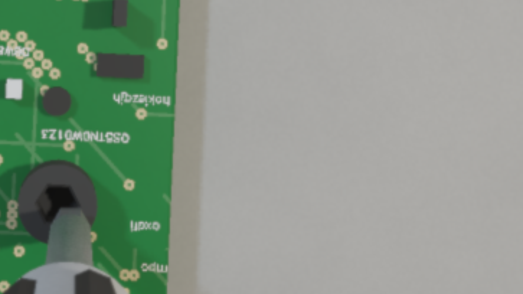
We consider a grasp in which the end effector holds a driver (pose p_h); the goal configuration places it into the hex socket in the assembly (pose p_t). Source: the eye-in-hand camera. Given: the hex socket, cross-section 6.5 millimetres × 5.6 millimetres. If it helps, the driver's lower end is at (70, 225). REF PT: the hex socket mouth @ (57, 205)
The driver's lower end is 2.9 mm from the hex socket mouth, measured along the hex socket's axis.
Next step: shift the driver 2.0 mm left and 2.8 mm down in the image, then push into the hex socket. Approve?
Not yet. That move goes the wrong way. Turn the driver 3° clockwise, as seen from its tail end. Shift the driver 2.0 mm left and 2.8 mm up in the image. Then guide it straight in.
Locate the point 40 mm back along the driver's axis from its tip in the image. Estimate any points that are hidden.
(68, 270)
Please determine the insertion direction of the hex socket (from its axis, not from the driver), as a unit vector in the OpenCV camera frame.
[0.00, 0.08, 1.00]
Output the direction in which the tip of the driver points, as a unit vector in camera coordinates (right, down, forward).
[0.01, 0.08, 1.00]
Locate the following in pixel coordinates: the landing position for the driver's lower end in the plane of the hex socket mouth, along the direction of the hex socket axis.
(70, 222)
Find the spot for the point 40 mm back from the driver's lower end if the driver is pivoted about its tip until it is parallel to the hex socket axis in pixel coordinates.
(73, 270)
